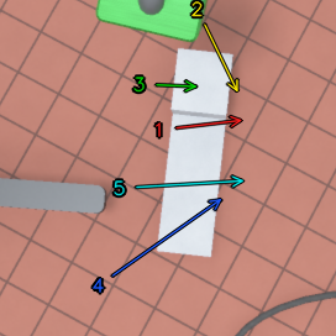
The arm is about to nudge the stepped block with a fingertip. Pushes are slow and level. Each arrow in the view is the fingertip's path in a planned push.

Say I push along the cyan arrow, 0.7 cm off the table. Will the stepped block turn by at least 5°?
Yes.

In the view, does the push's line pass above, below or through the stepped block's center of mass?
Below it

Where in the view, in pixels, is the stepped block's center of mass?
(198, 126)

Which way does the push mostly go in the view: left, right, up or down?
right

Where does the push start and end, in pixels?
From (136, 187) to (242, 180)
